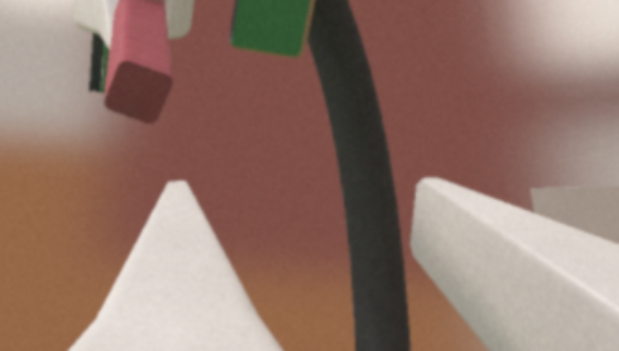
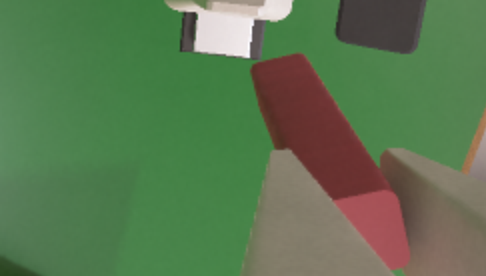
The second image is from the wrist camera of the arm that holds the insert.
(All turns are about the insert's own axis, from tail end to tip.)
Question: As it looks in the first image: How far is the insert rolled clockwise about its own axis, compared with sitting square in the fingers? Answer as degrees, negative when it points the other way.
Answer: 15.5

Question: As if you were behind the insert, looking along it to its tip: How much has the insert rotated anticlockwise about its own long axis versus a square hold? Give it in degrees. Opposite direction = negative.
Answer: 15.5

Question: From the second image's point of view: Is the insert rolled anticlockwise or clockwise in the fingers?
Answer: anticlockwise

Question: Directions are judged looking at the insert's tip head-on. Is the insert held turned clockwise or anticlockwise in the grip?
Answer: clockwise
